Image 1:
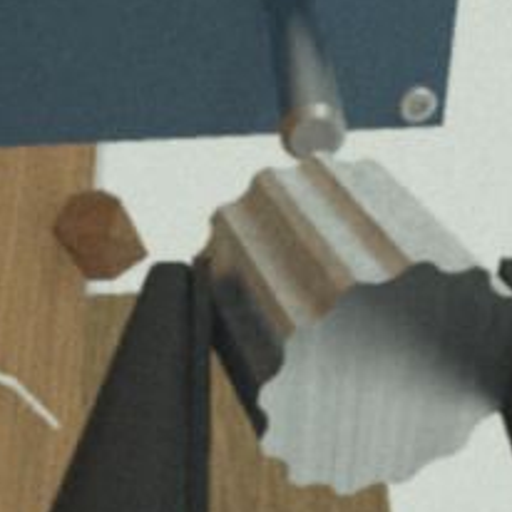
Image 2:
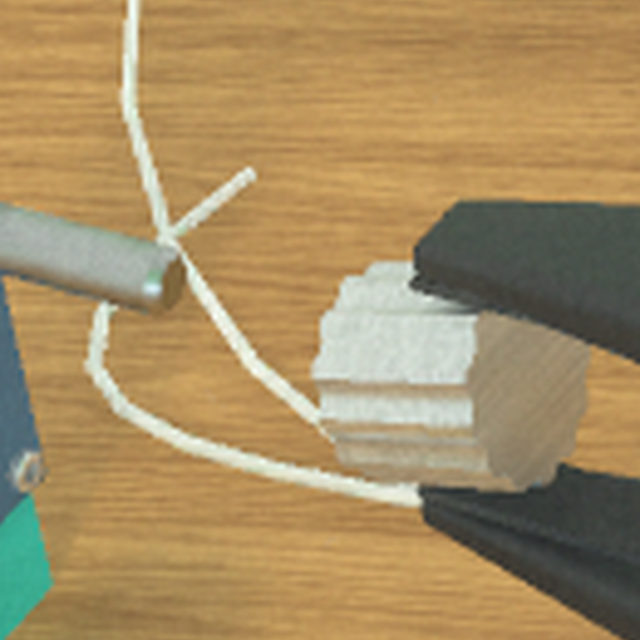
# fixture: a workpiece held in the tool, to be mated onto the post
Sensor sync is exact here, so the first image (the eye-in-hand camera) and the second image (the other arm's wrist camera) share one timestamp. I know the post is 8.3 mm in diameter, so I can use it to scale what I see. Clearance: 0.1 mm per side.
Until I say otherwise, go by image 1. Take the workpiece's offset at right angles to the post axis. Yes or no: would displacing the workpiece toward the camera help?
No

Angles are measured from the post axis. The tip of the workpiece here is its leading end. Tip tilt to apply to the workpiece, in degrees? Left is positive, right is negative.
-17.5°

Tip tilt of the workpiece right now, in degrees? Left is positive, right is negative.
+17.5°

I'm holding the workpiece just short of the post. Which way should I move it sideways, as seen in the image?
Right.

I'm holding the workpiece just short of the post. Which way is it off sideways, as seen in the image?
Left.

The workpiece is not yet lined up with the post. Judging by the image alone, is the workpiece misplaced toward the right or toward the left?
Toward the left
